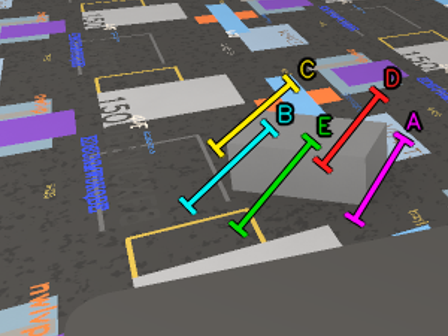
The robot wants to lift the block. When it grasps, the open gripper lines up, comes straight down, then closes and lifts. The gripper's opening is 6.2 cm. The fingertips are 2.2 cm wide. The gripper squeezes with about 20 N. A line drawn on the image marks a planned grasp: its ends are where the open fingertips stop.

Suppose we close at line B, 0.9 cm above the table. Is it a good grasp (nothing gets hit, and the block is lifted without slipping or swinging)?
Yes.
